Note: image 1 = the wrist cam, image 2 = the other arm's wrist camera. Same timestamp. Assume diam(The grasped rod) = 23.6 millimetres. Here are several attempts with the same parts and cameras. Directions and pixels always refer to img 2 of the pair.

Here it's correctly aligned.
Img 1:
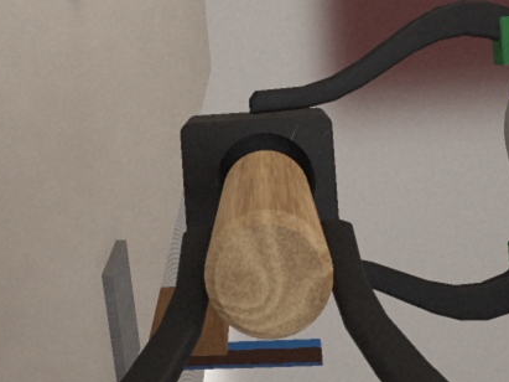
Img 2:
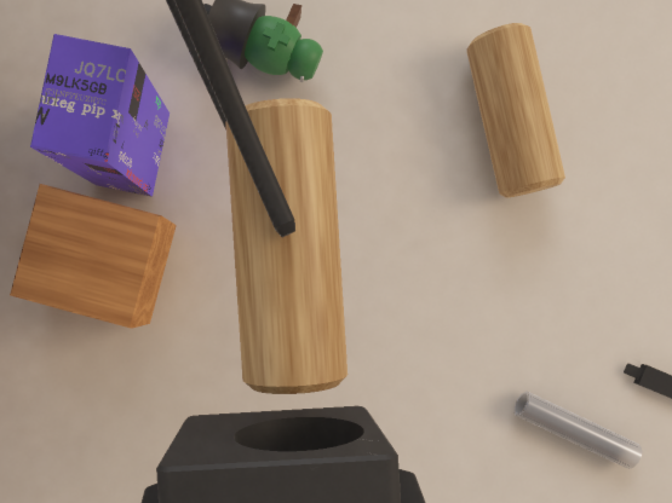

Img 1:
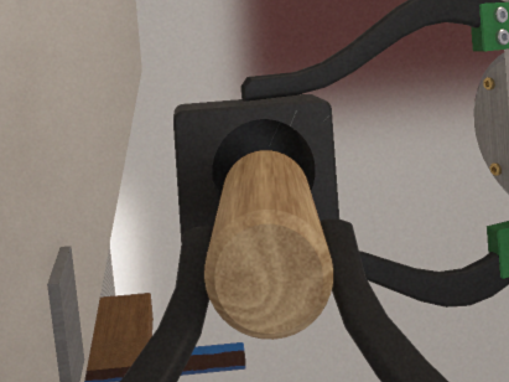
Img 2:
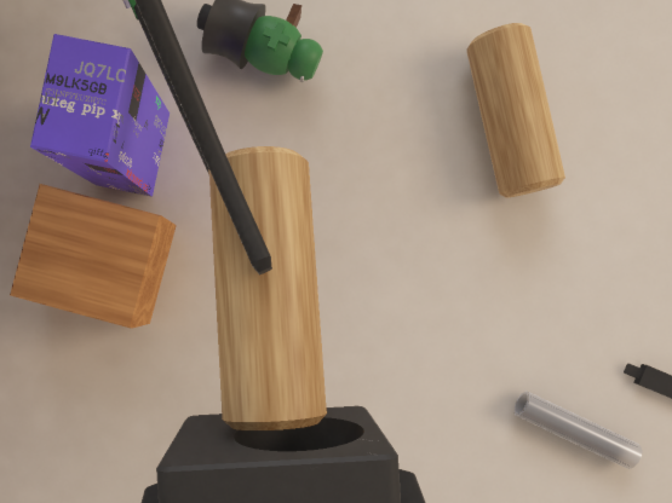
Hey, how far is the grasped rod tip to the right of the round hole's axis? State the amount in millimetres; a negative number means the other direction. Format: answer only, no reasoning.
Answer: -5
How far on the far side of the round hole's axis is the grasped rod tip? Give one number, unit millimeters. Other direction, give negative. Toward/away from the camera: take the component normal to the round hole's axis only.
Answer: 0
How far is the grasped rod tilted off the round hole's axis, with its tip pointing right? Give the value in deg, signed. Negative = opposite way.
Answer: 0
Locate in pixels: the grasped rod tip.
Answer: (274, 424)
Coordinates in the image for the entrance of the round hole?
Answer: (298, 432)
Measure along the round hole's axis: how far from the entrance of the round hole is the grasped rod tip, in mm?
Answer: 2 mm

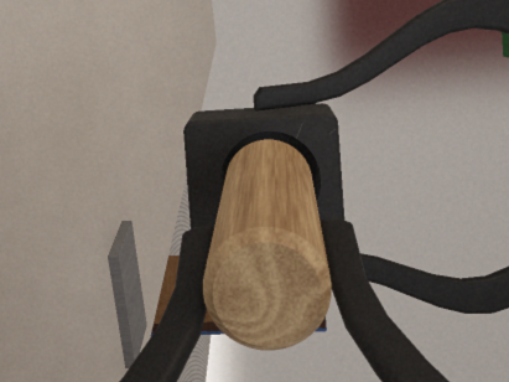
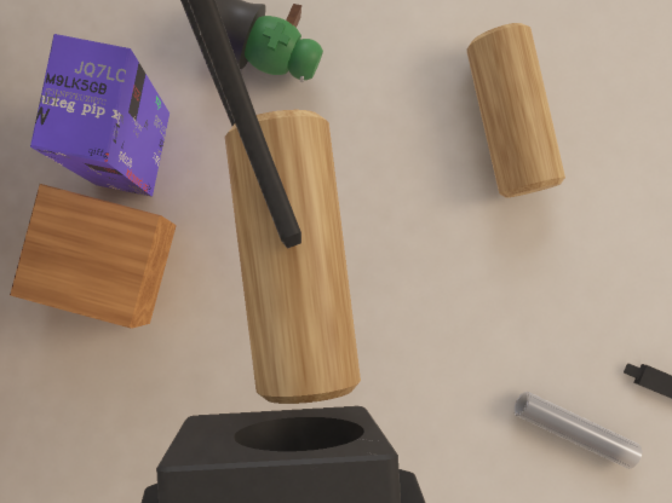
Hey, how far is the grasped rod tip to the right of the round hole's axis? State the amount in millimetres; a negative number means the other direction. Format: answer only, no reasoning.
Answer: 3
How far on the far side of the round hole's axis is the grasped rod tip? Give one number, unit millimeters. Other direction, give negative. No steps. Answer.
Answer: 0
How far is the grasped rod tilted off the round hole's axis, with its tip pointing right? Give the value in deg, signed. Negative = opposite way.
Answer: 3
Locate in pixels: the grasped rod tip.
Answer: (309, 393)
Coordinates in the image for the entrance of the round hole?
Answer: (298, 432)
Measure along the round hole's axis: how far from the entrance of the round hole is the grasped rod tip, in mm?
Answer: 8 mm

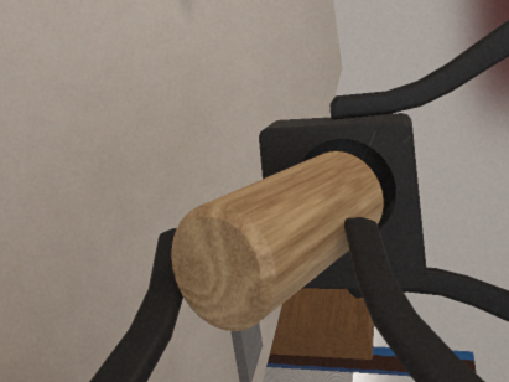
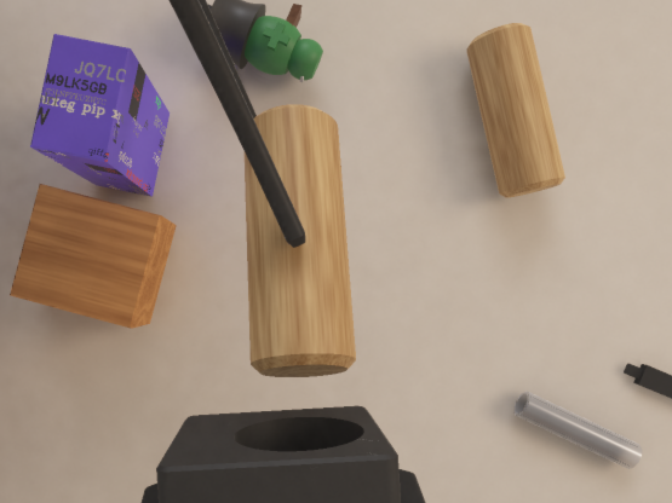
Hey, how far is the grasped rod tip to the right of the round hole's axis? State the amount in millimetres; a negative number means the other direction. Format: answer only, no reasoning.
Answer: 2
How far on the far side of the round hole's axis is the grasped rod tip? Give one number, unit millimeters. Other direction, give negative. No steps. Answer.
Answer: -1
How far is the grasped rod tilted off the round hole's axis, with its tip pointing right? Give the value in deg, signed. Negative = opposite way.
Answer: -1
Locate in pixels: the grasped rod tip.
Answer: (303, 371)
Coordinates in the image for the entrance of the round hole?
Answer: (298, 432)
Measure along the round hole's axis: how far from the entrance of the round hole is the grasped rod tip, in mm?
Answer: 14 mm

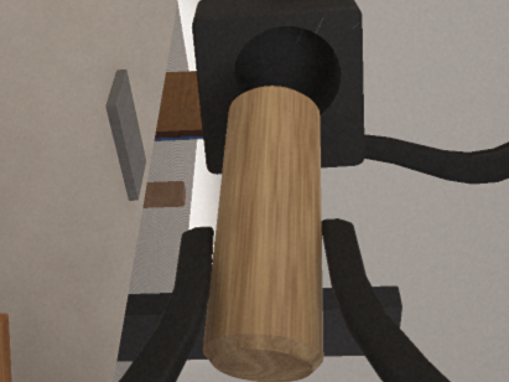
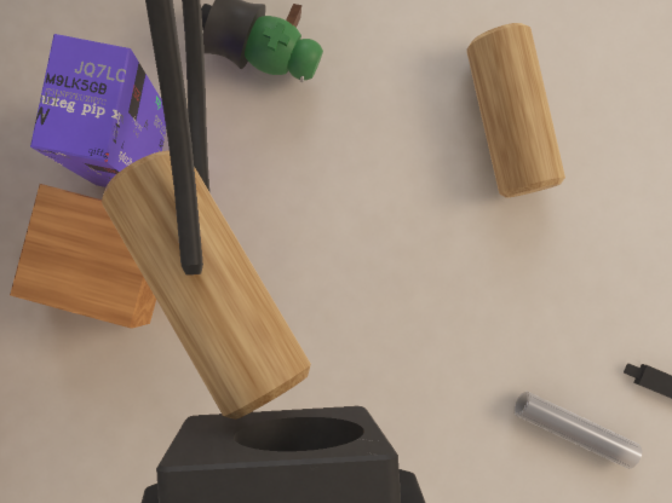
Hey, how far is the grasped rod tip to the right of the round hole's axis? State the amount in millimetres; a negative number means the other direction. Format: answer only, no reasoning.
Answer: -6
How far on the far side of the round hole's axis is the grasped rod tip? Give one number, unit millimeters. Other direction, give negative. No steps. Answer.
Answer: 4
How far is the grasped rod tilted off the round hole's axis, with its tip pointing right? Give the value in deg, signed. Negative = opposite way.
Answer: 27
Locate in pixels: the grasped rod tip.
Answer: (271, 397)
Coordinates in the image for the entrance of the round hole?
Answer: (298, 432)
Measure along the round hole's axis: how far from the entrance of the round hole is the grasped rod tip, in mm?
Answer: 8 mm

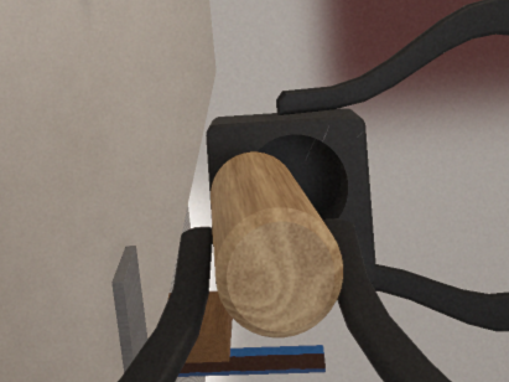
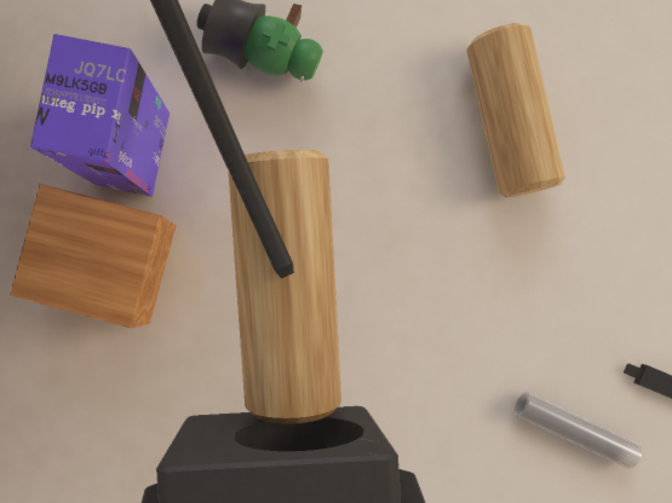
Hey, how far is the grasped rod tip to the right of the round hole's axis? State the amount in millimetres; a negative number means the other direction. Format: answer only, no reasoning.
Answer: -1
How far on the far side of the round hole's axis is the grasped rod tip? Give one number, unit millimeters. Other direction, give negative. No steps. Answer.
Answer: 12
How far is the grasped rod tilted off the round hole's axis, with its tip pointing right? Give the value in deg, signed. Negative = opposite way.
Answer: 0
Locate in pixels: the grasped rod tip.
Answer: (293, 410)
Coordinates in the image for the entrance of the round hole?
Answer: (298, 432)
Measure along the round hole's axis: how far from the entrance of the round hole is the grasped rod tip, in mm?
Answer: 2 mm
